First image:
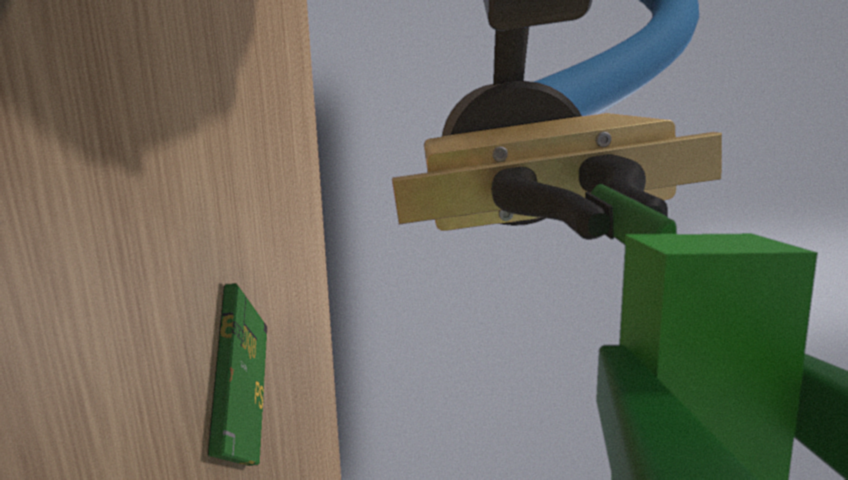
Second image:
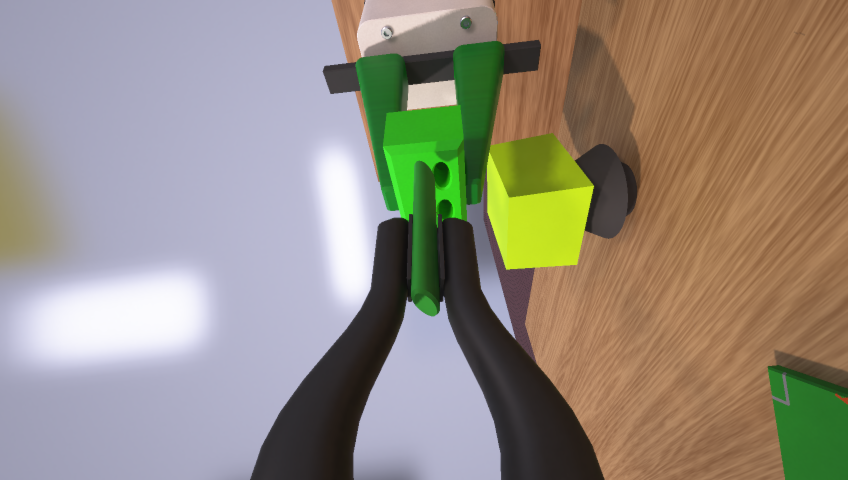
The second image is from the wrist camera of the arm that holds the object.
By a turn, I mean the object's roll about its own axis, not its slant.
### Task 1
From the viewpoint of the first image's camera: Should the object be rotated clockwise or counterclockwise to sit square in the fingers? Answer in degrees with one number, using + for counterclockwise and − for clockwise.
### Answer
22.0
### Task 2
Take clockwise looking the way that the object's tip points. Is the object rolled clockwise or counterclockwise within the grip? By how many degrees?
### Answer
22.0° counterclockwise
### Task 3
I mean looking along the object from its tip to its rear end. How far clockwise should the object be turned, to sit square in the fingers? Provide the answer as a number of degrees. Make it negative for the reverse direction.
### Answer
-22.0
